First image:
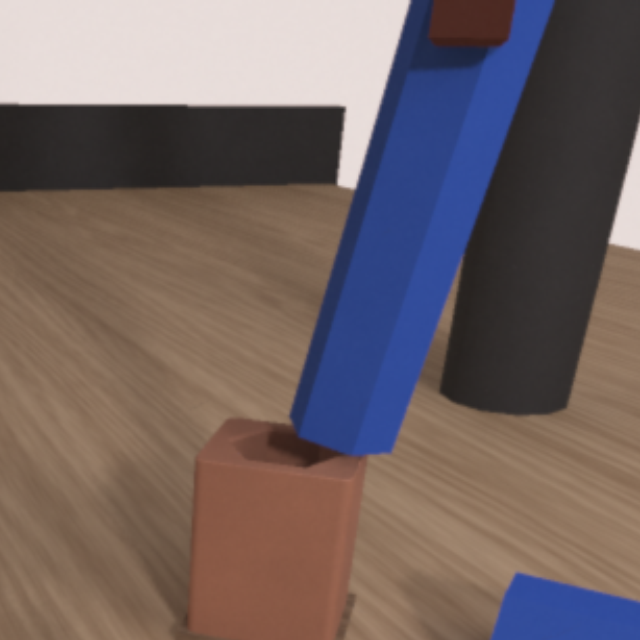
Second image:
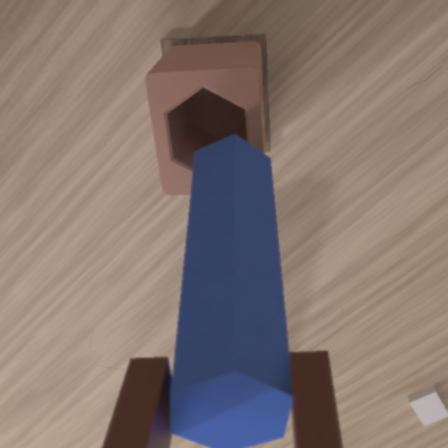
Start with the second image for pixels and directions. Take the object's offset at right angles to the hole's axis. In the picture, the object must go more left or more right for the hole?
More left

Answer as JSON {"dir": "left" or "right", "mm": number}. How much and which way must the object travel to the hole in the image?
{"dir": "left", "mm": 11.4}

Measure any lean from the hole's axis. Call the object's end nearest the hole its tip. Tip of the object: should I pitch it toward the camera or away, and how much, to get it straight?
Away, 9°

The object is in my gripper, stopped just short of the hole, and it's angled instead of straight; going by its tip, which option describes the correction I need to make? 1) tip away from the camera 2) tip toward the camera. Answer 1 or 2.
1

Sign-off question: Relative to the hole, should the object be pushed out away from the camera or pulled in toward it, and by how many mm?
In toward the camera, 11.4 mm

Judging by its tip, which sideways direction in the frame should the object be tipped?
Right

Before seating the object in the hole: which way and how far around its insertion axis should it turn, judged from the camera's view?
counterclockwise 9°

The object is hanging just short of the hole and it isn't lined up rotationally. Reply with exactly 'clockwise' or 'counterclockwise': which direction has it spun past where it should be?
clockwise

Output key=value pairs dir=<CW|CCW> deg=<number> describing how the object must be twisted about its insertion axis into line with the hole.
dir=CCW deg=9
